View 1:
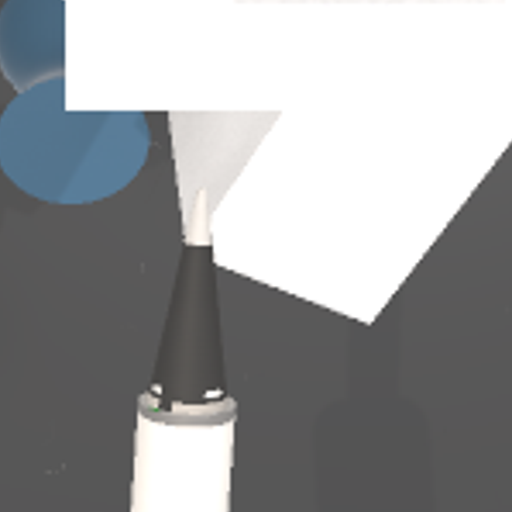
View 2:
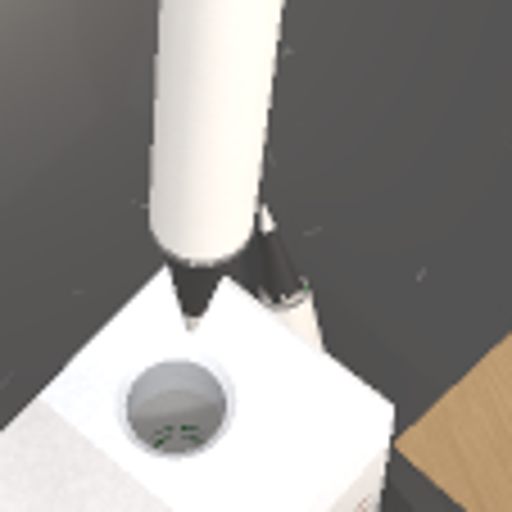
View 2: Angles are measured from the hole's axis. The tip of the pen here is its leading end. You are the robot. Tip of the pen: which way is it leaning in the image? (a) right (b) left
b
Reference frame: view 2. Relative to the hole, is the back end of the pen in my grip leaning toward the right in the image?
Yes
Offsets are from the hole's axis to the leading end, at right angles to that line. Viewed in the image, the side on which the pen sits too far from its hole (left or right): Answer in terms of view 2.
Right
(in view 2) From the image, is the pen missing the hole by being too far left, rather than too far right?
No
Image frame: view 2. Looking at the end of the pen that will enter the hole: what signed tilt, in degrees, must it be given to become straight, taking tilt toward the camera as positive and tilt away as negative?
-3°
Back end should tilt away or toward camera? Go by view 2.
toward
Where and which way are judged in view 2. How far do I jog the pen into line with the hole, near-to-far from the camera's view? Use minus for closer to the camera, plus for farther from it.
-3.7 mm
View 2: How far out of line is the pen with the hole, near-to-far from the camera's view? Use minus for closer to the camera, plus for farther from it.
+3.7 mm
